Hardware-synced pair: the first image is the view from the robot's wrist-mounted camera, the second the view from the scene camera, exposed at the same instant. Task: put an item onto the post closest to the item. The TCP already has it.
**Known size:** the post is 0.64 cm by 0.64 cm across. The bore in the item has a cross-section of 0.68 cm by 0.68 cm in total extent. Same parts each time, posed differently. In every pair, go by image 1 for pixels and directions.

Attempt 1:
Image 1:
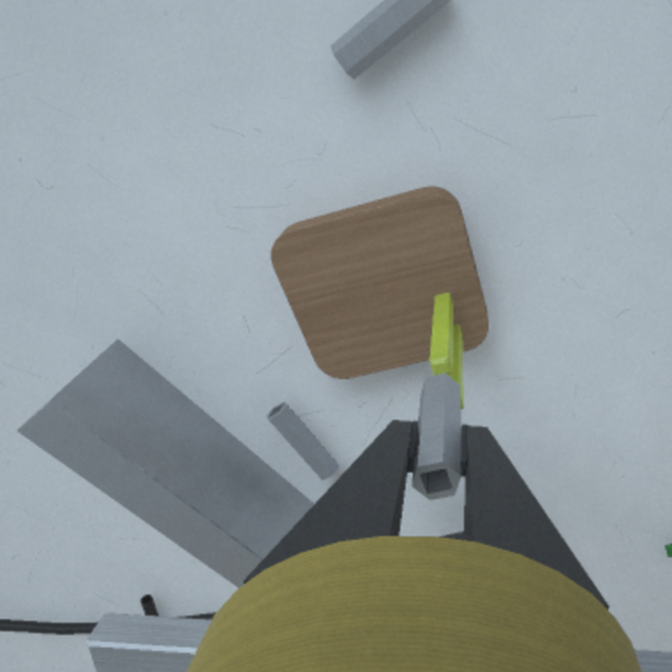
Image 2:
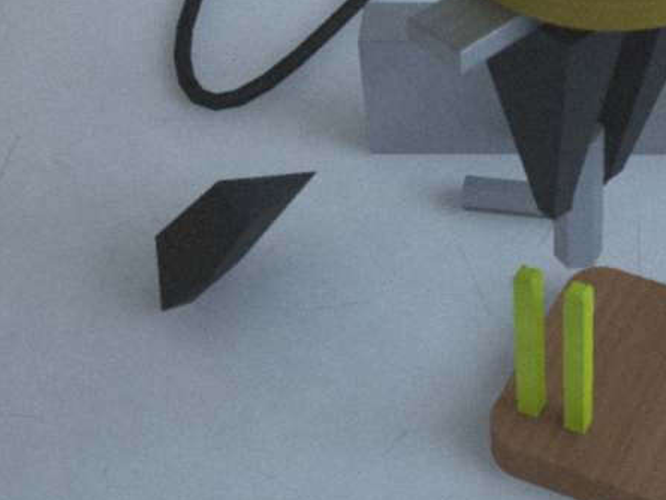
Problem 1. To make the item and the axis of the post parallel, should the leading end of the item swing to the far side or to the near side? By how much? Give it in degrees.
0 degrees
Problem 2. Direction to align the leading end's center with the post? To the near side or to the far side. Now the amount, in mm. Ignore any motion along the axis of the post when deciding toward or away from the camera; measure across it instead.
0.0 mm
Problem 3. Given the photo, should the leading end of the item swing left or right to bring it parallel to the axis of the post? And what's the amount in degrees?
0 degrees
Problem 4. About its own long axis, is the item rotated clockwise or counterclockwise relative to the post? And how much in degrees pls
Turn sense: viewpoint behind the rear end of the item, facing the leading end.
0 degrees

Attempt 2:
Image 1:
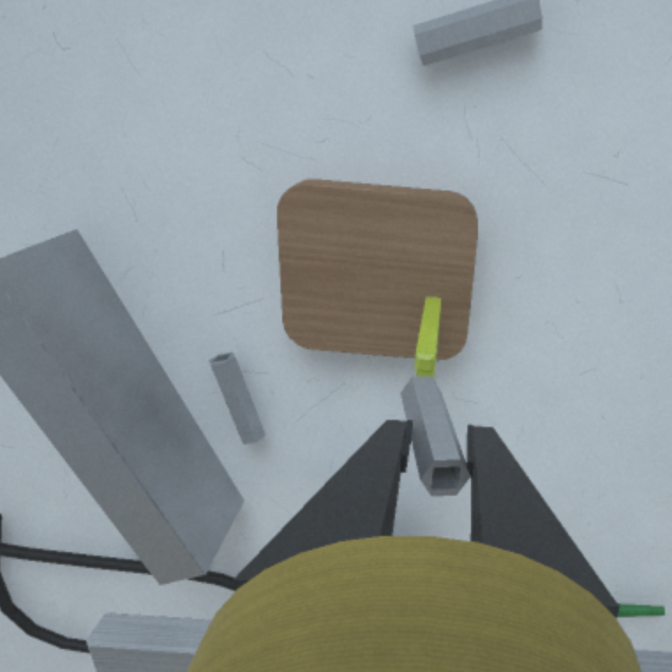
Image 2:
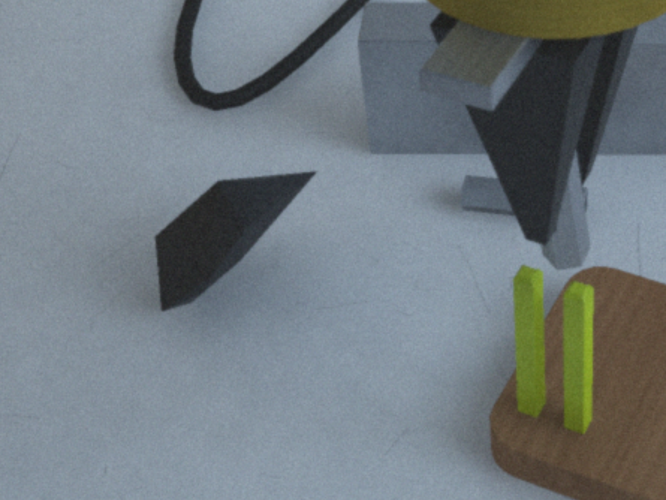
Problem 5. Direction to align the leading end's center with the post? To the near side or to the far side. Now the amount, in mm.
3.3 mm to the near side
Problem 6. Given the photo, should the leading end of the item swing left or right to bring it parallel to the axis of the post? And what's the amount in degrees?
12 degrees right
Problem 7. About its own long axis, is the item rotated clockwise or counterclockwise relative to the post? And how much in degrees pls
0 degrees

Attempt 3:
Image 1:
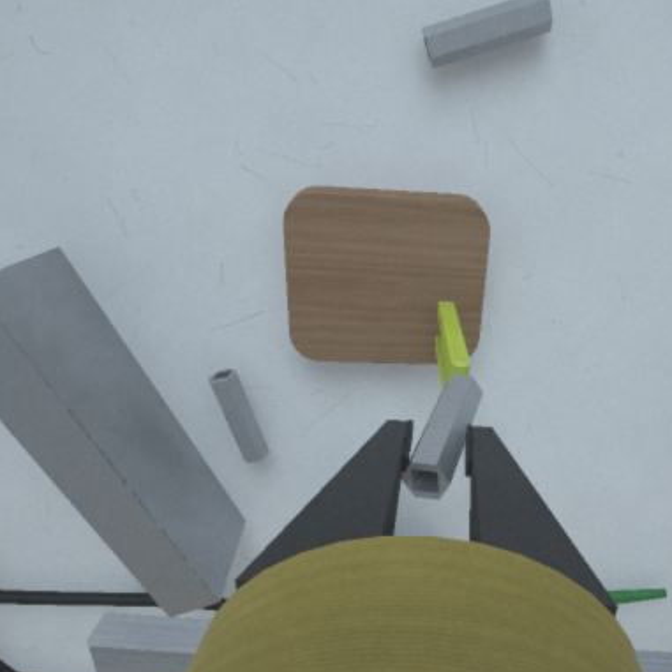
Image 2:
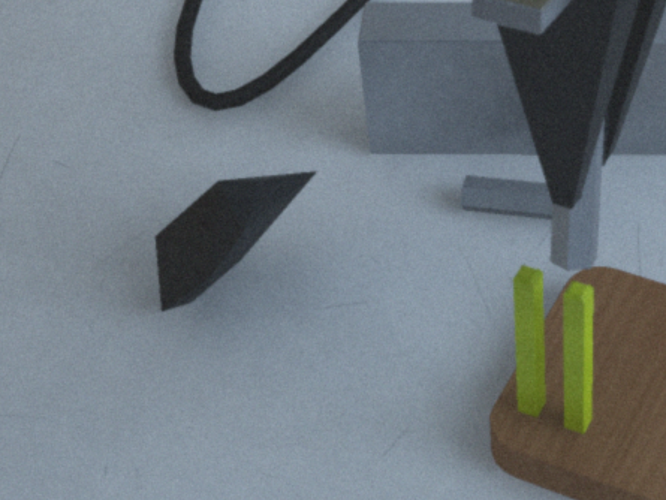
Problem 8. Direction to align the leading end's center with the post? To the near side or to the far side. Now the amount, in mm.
1.3 mm to the near side
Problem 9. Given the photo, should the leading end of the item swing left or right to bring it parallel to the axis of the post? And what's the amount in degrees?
19 degrees left
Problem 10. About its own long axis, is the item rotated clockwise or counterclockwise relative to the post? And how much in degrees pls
7 degrees counterclockwise
